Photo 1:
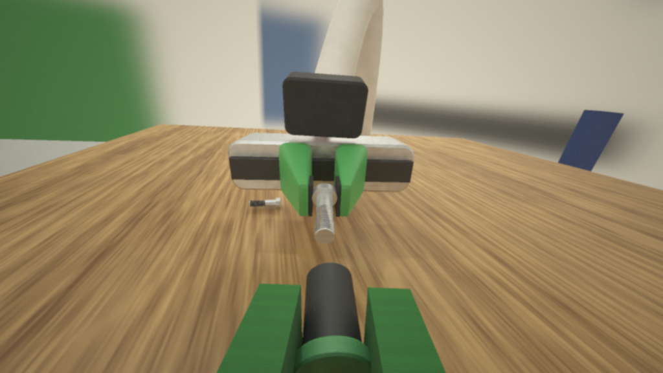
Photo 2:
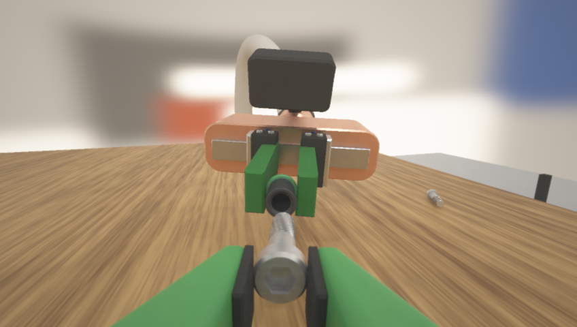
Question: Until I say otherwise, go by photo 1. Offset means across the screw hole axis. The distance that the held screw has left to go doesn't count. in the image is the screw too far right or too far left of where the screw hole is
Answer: too far left
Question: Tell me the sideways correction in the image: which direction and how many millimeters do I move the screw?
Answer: Right, 1 mm
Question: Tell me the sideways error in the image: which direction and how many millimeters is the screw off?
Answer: Left, 1 mm
